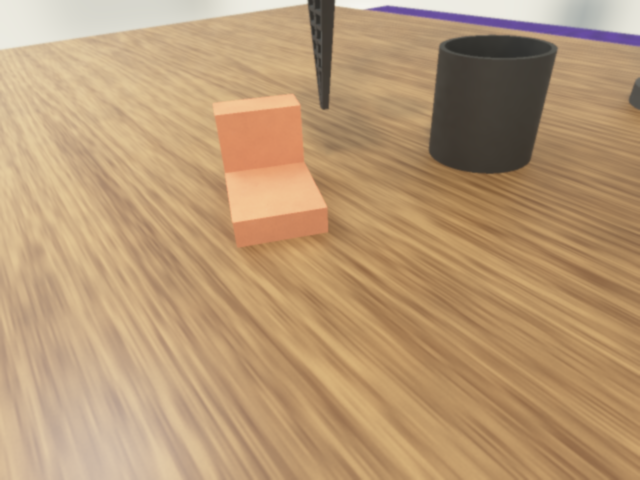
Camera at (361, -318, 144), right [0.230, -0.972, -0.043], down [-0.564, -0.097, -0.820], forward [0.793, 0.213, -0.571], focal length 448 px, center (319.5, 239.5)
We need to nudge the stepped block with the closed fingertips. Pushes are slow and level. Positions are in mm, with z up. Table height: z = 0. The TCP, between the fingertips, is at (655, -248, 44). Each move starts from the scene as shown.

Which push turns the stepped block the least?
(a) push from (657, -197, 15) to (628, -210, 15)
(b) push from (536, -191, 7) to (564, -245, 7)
(a)

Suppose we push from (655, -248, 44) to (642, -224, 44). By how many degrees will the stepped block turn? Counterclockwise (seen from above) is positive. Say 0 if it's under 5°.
7

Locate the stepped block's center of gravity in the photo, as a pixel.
(266, 168)

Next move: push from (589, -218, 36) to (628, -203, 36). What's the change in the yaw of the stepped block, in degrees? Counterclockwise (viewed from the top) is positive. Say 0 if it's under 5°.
-13

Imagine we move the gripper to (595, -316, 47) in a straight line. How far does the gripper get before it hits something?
All the way

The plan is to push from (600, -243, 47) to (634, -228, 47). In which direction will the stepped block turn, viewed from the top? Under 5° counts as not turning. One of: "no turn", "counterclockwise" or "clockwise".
counterclockwise

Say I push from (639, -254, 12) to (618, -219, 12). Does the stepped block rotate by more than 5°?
Yes.

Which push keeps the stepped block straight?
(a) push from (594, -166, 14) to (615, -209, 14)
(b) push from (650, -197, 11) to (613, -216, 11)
(b)

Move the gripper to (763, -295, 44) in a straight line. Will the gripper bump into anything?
No.

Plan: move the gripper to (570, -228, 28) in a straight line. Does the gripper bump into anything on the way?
Yes.

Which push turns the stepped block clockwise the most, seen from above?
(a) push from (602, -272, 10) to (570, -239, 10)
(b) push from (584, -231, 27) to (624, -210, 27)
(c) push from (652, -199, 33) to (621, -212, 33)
(a)
